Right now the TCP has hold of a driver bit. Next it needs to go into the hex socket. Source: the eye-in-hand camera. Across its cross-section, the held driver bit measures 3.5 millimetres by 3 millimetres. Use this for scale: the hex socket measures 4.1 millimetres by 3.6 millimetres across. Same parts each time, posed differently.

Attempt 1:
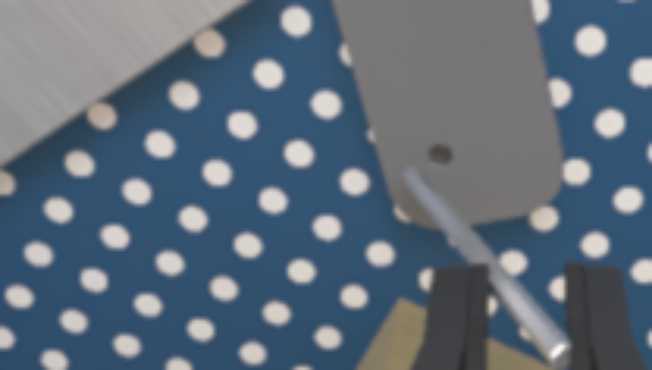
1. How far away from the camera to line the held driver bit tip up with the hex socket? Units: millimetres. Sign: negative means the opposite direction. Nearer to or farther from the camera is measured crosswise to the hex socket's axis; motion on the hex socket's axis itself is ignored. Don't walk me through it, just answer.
-2.2
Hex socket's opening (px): (440, 156)

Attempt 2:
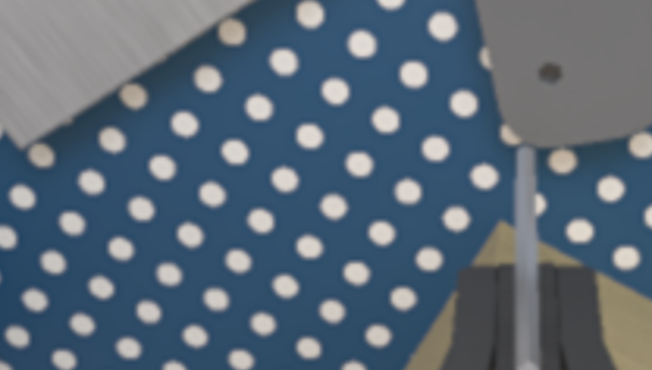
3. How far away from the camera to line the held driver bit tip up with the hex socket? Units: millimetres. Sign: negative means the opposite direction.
-7.8
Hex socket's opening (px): (550, 75)

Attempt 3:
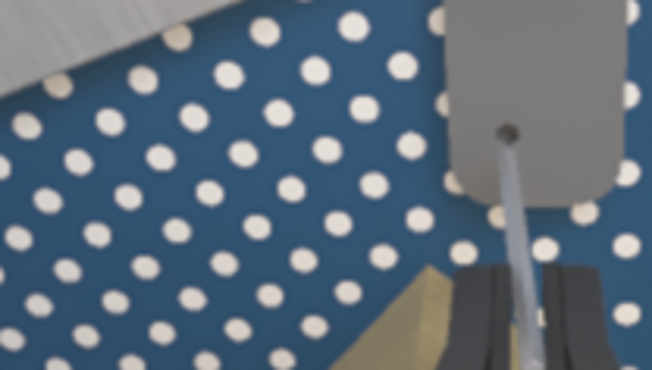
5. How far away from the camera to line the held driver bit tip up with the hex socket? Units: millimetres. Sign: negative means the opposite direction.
0.1
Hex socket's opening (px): (507, 135)

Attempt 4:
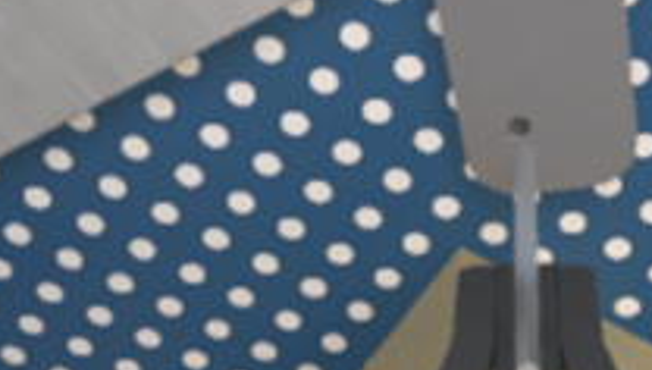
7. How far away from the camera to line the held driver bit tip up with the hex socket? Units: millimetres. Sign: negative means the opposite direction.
0.7
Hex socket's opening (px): (519, 128)

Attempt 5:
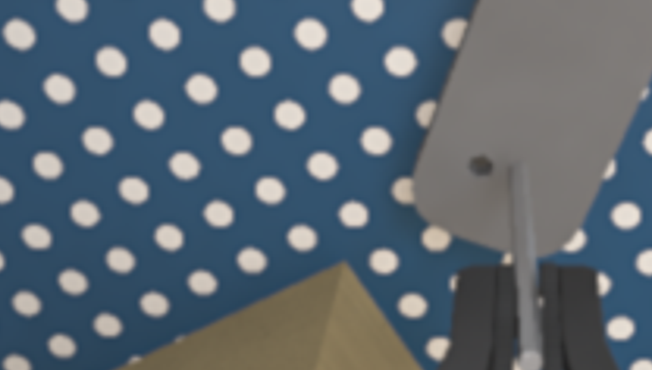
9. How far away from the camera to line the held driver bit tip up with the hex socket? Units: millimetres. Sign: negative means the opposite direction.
0.3
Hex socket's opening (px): (480, 167)

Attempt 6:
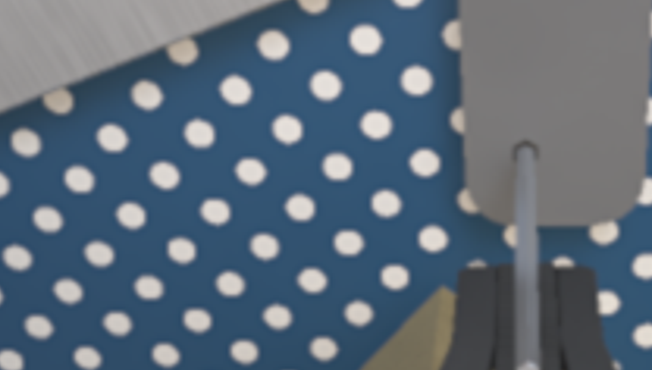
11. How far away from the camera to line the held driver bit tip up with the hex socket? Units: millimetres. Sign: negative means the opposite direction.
0.0
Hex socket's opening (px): (525, 153)

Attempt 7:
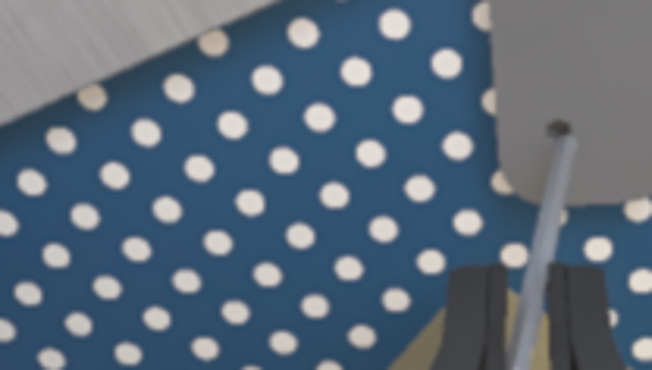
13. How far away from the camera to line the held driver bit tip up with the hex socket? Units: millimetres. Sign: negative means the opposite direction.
-1.0
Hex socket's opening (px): (558, 131)

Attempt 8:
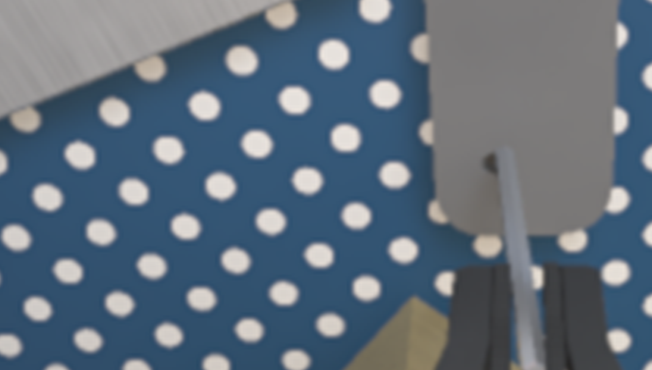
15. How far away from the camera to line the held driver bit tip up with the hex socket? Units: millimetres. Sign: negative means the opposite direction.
2.4
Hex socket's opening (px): (494, 164)
